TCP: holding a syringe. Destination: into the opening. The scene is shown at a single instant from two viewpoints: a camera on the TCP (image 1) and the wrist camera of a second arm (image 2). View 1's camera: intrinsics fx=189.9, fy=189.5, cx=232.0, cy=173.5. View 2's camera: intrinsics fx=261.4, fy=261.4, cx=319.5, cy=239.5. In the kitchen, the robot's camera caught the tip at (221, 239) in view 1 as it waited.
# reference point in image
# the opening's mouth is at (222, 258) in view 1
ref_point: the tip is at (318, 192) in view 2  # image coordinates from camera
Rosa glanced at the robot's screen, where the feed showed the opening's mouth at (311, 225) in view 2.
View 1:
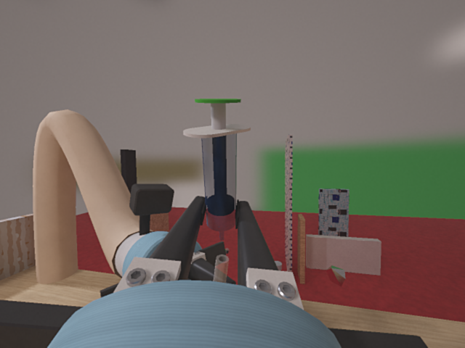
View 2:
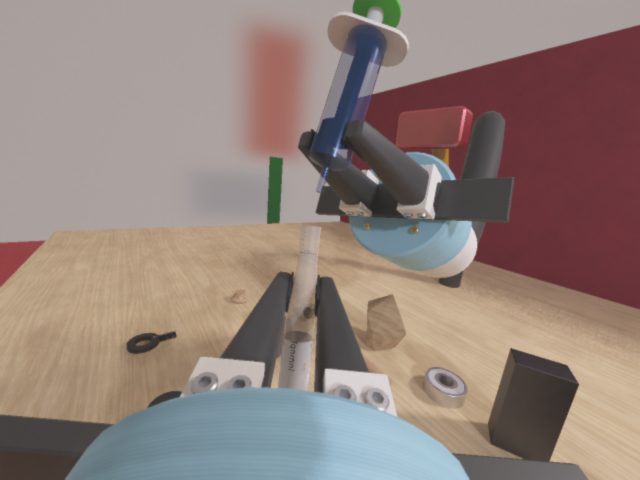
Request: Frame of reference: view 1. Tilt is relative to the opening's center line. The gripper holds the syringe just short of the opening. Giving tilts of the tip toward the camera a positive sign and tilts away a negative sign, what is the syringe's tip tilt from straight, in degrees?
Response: -9°

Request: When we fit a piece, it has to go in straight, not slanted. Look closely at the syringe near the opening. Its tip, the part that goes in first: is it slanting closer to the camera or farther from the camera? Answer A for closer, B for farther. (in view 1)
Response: B

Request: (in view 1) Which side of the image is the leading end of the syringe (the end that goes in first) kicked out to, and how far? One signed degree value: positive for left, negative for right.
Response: -7°

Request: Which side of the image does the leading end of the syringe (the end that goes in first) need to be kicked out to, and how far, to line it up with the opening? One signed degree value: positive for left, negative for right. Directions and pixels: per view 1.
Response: 7°

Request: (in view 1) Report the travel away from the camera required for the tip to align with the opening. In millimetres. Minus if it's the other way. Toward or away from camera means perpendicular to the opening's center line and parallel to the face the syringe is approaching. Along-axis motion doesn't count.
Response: +0.1
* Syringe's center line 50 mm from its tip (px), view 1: (220, 174)
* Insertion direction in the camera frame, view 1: [-0.12, 0.96, 0.24]
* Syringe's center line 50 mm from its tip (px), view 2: (350, 92)
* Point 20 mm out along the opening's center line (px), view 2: (316, 184)
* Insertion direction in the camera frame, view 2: [-0.12, 0.99, 0.01]
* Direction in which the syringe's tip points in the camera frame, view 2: [-0.30, 0.95, -0.04]
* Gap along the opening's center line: 16.1 mm
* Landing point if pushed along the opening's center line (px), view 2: (314, 226)
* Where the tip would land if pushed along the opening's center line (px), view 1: (219, 258)
